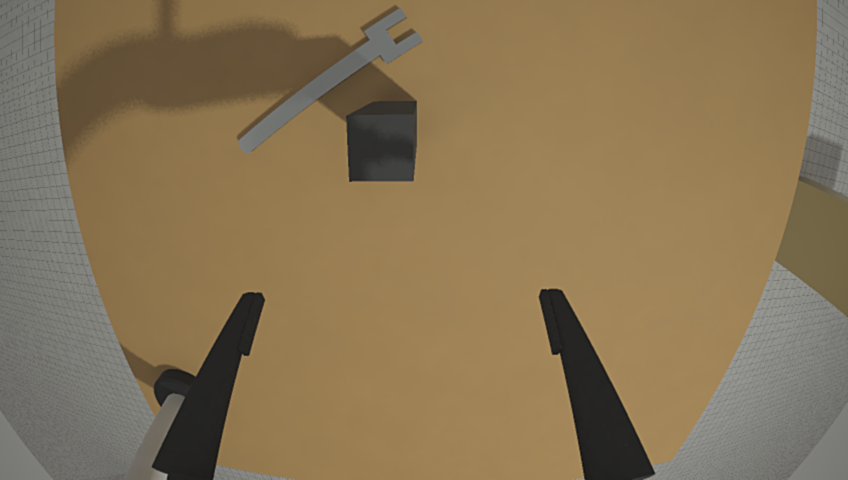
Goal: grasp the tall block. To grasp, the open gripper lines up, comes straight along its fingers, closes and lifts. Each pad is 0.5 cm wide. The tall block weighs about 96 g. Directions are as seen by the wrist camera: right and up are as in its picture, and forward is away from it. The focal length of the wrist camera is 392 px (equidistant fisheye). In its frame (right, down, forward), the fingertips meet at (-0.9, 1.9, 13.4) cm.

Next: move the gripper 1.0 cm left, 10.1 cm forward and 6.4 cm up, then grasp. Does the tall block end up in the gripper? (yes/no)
no
